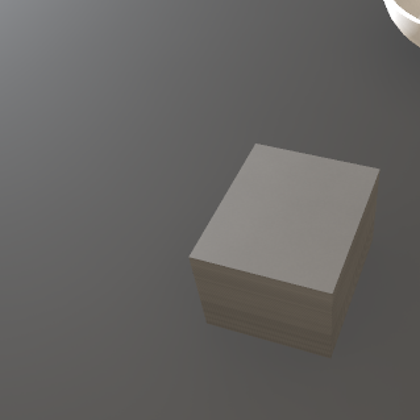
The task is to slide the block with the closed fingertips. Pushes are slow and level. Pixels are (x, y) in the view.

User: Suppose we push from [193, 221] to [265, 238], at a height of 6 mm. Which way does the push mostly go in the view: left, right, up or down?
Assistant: right

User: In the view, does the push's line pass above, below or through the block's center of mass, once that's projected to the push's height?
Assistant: Above it

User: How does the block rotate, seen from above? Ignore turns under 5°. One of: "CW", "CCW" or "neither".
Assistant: CW
